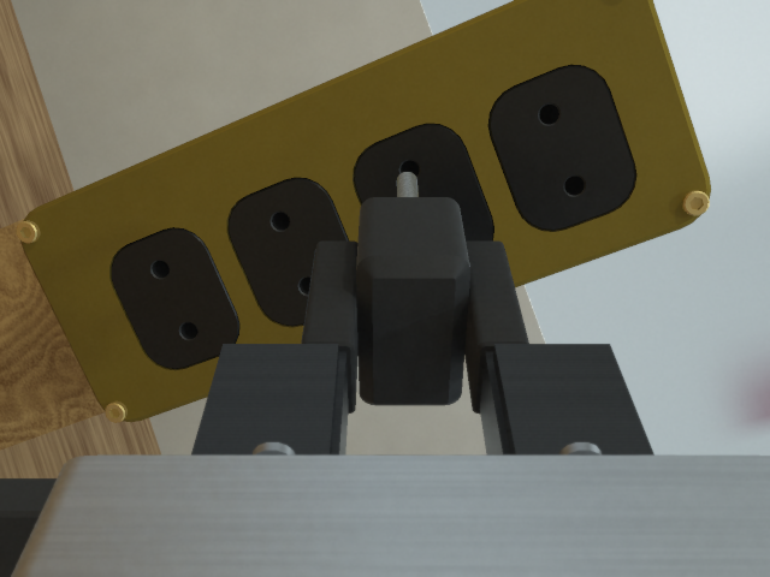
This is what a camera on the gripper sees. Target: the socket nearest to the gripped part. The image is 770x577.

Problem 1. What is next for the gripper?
Swing the gripped part's rear end 6.7 deg left and 20.1 deg toward the top of the picture, pivoting on its tip. Twist it 23.3 deg counterclockwise, as seen from its rear end. Shift the gripped part 1.2 mm right and 0.8 mm toward the bottom of the picture. Then slide it straight in.
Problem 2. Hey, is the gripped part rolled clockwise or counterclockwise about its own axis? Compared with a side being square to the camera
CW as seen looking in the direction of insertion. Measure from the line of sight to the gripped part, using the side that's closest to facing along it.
Clockwise
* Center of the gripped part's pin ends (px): [406, 219]
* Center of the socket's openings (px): [423, 204]
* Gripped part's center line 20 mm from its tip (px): [408, 268]
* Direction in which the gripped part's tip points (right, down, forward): [0.00, -0.55, 0.83]
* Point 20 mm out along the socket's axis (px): [416, 214]
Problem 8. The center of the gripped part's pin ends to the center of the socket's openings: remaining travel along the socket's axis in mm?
Unclear from nearly end-on: roughly 23 to 44 mm. A side view would help.
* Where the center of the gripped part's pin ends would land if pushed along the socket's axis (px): [418, 201]
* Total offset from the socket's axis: 1.4 mm
